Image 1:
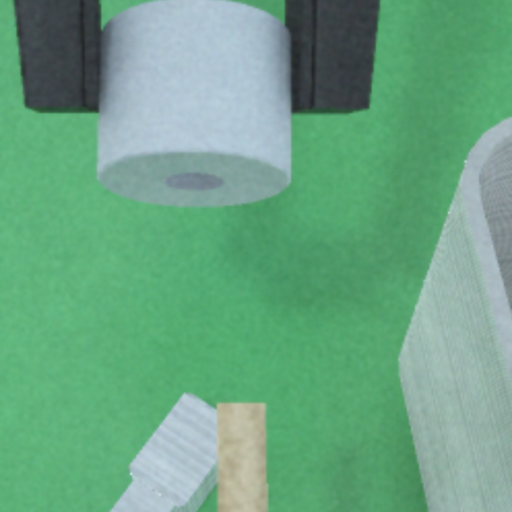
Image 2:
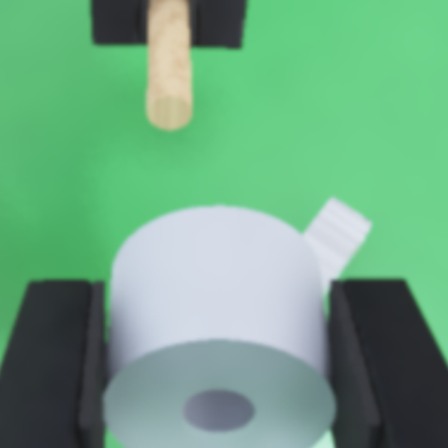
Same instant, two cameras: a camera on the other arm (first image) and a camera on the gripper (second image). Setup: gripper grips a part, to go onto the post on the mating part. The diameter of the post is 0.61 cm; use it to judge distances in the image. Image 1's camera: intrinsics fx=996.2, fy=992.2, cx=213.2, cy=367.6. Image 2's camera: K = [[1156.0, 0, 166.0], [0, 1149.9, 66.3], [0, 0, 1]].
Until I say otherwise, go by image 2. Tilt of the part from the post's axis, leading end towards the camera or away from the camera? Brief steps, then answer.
If it were straight, the part would be seen about 47° from end-on
It's seen about 49° from end-on
Its tail end leans 49 - 47 = 2° away from the camera, so its leading end points towards the camera
Final answer: Towards
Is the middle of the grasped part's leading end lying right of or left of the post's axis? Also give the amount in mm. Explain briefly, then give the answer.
Leading end at [216, 277], post at [169, 112]
Gap along the axis ≈ 28.5 mm
Pushed straight on, it lands at [208, 123]
Its miss has a component of 37.9 px right
Scale that way ≈ 7.26 px/mm
Offset = 37.9 / 7.26 = 5.2 mm
Final answer: Right, 5.2 mm
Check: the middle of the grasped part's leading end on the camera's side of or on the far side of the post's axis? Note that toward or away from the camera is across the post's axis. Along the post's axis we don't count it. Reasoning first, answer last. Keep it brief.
Image 2: leading end at [216, 277], post at [169, 112]
Image 1: leading end at [194, 182], post at [240, 403]
Let g be the gap along the axis, d the offset away from image 2's camera, and s the offset to the right in image 2
s ≈ 5.2 mm
In image 2 it looks 19.7 mm out along the axis: 0.63 g + 0.77 d - 0.02 s = 19.7
In image 1 it looks 28.5 mm out along the axis: 1.0 g - 0.04 d = 28.5
Solving: g = 28.6 mm, d = 2.3 mm
Final answer: Far side
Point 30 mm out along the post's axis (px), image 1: [236, 166]
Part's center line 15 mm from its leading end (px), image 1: [195, 69]
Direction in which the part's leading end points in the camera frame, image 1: [-0.01, 0.99, -0.11]
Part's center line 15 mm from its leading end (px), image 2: [218, 383]
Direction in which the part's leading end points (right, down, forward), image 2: [0.02, -0.63, 0.78]
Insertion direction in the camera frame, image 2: [-0.01, -0.60, 0.80]
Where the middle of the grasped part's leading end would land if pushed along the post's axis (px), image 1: [197, 404]
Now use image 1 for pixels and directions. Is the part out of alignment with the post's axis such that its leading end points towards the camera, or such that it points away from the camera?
Towards
